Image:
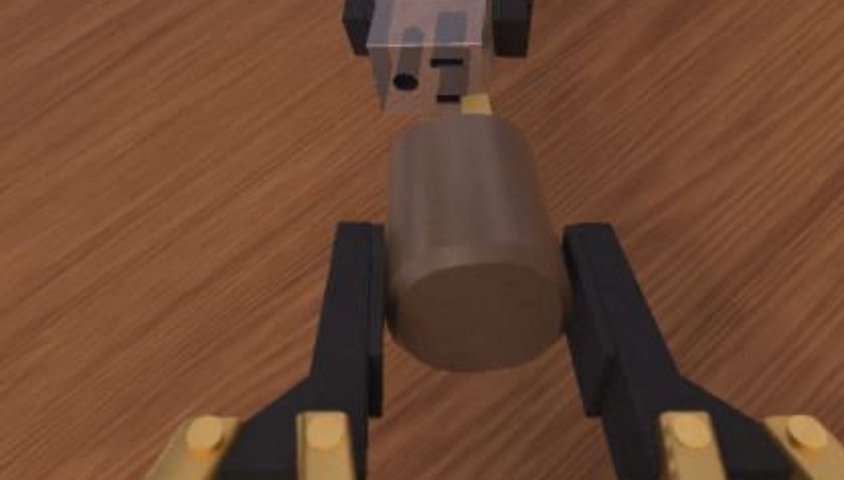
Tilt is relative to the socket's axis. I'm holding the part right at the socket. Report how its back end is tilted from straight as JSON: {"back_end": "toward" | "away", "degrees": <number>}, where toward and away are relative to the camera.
{"back_end": "toward", "degrees": 14}

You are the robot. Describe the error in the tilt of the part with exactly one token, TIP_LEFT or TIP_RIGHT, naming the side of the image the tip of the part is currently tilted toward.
TIP_LEFT

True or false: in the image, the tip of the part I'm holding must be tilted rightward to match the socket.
True

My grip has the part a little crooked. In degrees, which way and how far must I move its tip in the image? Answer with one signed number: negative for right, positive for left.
-7°

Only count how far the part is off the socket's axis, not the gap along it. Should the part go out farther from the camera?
No

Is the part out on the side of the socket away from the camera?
Yes

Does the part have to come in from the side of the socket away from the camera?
Yes

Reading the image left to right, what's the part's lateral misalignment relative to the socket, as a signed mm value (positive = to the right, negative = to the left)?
+7.3 mm

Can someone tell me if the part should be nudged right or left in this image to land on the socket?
It should be nudged left.

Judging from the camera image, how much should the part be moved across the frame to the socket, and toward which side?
7.3 mm toward the left
